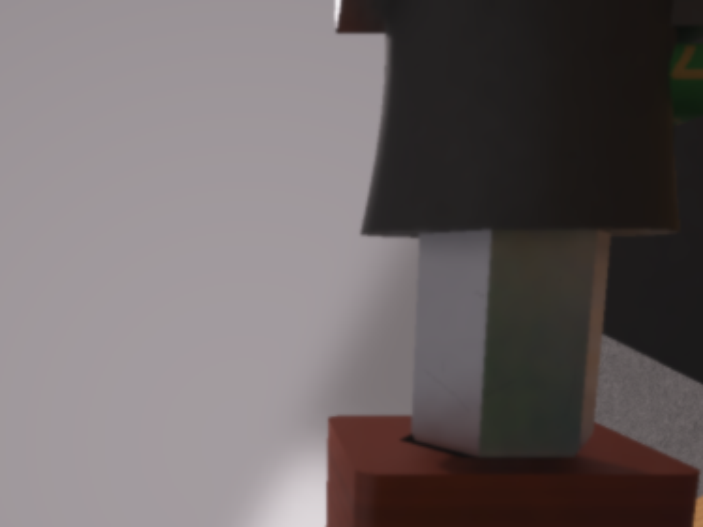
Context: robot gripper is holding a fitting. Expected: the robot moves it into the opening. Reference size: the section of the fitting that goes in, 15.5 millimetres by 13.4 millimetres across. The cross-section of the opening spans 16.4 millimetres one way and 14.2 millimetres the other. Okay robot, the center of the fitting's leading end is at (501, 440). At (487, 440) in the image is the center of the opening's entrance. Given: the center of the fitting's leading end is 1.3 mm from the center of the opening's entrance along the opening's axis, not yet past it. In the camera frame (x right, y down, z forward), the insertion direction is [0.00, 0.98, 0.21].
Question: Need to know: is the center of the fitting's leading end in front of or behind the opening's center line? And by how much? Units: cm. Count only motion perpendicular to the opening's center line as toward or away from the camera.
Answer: 0.60 cm in front
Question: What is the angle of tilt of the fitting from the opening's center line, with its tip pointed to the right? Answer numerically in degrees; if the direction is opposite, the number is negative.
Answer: 0
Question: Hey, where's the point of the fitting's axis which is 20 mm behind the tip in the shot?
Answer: (517, 196)
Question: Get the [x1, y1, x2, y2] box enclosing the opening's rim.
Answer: [402, 425, 573, 457]
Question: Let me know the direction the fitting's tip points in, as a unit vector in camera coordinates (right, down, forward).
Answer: [0.00, 0.98, 0.20]
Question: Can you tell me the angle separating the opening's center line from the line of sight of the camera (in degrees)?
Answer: 78
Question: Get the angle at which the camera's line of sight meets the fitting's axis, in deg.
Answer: 79
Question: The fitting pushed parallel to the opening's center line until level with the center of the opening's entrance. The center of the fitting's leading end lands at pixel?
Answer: (500, 455)
